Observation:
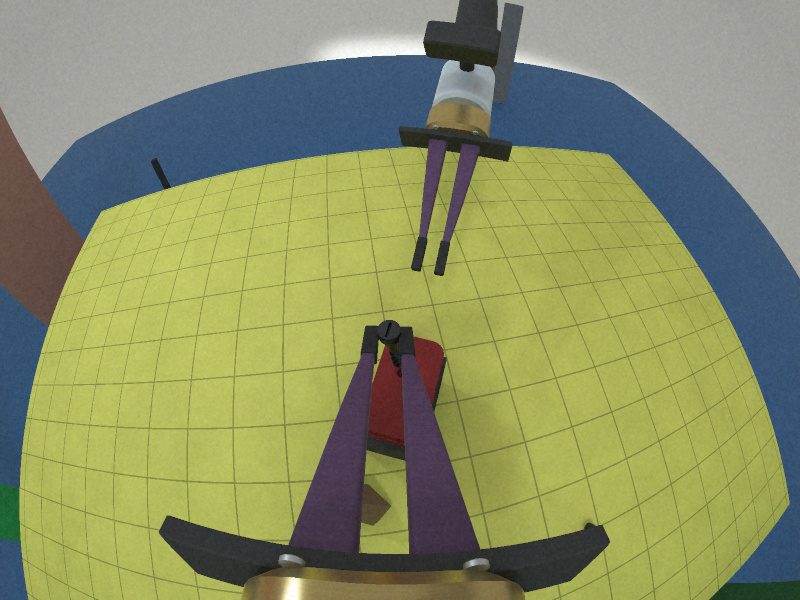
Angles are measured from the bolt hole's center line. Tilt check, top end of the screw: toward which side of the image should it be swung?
Right
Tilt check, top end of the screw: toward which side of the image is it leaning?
Left
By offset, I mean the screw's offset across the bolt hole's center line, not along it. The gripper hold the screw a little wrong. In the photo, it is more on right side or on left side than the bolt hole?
Left side
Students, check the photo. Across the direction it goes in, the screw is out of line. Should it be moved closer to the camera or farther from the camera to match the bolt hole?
Farther
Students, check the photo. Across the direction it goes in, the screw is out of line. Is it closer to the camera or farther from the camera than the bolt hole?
Closer
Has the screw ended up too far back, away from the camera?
No
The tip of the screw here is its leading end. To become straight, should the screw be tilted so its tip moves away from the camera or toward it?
It should be tilted so its tip moves toward the camera.
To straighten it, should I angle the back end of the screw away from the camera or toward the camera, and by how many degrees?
Away from the camera, 3 degrees
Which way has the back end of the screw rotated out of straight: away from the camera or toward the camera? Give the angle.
Toward the camera, 3°
